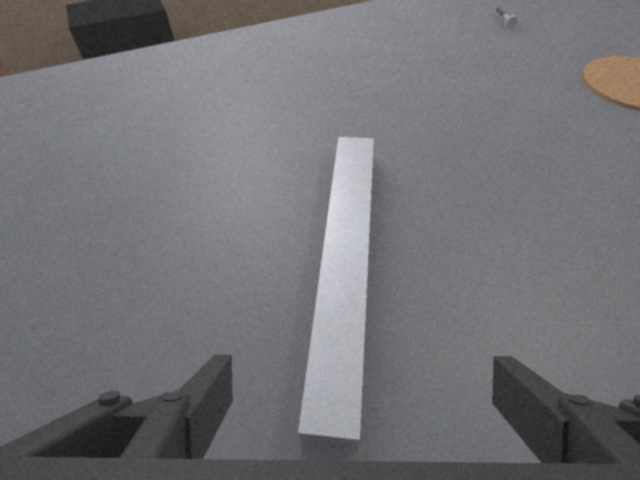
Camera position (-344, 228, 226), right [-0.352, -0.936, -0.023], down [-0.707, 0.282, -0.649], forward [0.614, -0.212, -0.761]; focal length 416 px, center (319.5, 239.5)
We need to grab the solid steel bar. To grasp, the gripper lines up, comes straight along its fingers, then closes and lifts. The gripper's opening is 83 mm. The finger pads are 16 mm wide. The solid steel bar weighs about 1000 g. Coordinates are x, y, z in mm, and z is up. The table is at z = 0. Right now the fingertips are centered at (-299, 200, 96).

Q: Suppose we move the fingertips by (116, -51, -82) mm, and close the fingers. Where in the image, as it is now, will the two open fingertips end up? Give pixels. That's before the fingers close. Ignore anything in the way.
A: (290, 241) and (415, 241)

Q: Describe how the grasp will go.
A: It's held firmly, and lifts cleanly.
